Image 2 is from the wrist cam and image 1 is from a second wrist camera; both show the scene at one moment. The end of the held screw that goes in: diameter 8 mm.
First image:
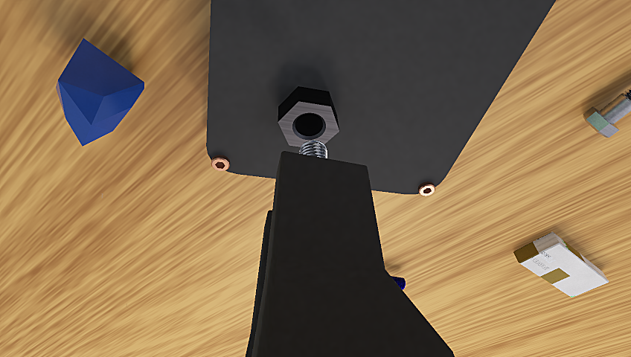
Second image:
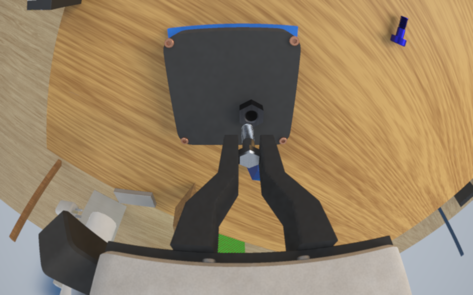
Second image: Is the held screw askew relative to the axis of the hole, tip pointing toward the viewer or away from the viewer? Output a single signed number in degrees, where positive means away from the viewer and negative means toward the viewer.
-3
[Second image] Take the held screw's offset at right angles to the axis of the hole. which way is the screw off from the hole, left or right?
left
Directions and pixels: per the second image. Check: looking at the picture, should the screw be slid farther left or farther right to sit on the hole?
Farther right
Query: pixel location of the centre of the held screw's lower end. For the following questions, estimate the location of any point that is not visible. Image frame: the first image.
(313, 149)
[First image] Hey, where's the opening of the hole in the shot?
(309, 126)
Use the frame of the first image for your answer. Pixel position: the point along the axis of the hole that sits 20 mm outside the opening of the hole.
(311, 169)
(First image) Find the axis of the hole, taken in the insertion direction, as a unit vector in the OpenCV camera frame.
[-0.05, -0.70, 0.71]
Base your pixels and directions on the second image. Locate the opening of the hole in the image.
(251, 116)
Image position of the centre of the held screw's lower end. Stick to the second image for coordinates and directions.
(247, 128)
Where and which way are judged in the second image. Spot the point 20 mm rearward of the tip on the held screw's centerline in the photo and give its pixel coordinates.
(248, 148)
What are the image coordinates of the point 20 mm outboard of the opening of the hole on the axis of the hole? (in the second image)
(252, 132)
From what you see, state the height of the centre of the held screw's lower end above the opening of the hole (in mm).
15
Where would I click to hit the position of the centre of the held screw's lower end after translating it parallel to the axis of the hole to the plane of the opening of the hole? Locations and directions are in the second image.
(246, 116)
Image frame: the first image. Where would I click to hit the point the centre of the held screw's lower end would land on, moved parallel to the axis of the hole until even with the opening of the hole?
(311, 118)
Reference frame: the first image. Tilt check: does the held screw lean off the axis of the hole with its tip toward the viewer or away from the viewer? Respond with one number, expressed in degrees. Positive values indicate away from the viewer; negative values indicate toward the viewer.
0
